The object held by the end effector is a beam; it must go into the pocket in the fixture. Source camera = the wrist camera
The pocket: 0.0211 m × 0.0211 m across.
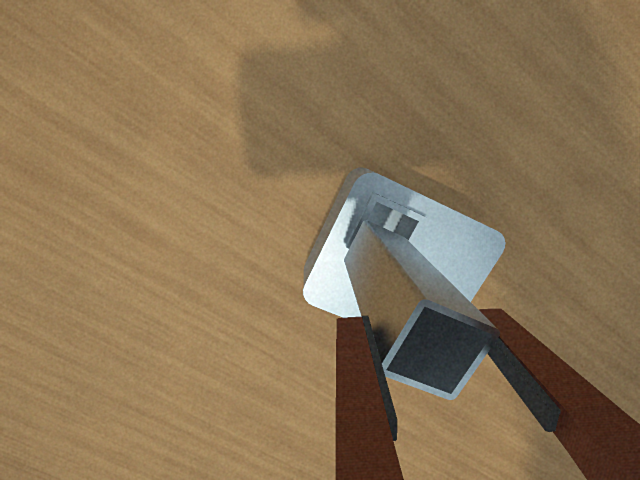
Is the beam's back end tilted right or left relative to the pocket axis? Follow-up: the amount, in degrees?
0°

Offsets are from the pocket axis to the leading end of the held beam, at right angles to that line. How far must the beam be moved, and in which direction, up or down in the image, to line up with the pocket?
4.4 mm up

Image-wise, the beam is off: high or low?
Low

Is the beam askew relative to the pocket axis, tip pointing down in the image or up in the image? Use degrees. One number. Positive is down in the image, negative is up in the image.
0

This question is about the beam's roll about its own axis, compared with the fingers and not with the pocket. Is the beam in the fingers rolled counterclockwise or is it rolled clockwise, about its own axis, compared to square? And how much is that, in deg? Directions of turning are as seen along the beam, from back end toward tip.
28° clockwise
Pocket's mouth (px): (386, 233)
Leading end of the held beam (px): (374, 250)
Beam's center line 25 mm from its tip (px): (389, 273)
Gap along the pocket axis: 10.0 mm
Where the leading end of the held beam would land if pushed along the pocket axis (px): (370, 242)
